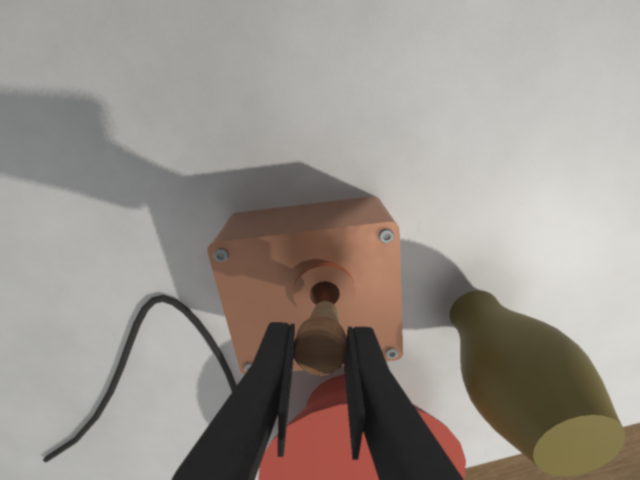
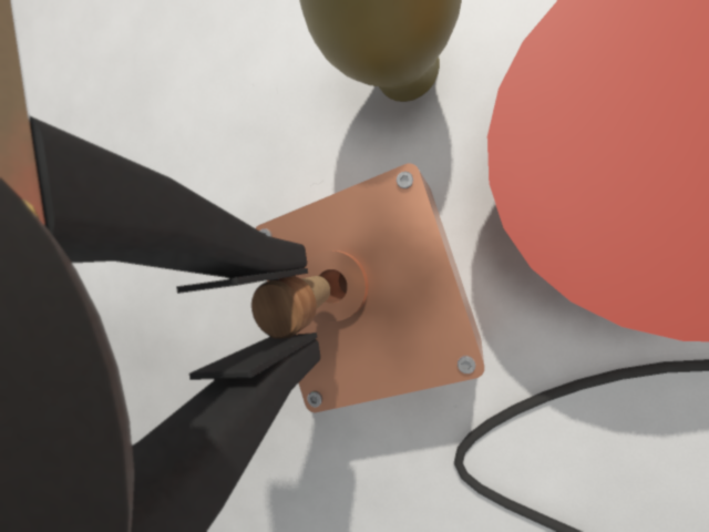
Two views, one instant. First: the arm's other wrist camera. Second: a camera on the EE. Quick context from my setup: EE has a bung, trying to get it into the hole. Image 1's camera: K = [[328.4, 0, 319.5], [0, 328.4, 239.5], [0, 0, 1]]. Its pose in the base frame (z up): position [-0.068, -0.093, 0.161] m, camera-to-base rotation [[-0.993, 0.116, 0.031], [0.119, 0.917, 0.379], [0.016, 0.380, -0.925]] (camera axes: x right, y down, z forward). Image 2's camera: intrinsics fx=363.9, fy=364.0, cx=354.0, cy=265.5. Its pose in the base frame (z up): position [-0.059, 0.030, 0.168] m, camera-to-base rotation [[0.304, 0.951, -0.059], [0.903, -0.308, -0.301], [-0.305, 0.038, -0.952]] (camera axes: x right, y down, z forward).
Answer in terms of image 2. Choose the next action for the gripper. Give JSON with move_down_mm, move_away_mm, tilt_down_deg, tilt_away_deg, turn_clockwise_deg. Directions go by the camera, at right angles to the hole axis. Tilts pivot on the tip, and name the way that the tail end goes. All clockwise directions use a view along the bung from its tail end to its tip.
{"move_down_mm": 0.0, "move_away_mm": 0.0, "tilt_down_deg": -6, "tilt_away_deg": -5, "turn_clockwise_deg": 0}
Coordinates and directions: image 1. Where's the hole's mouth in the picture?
[324, 294]
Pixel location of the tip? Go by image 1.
[325, 312]
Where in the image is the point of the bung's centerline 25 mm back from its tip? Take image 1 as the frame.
[319, 353]
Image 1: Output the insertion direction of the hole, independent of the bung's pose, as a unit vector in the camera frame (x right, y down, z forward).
[-0.02, -0.38, 0.92]
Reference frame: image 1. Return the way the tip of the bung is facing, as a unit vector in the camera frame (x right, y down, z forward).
[0.10, -0.30, 0.95]
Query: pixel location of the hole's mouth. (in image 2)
[331, 286]
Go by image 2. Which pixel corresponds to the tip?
[317, 289]
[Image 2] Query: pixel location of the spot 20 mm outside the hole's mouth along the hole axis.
[308, 292]
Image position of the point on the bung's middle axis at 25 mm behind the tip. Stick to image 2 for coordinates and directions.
[276, 310]
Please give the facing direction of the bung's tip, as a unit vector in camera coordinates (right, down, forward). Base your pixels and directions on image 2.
[0.36, -0.17, 0.92]
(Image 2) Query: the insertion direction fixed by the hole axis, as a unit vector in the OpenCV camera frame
[0.30, -0.04, 0.95]
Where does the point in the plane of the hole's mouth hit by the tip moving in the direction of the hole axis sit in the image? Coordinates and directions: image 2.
[331, 286]
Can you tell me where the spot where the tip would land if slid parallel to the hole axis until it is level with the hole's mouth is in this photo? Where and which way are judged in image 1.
[324, 294]
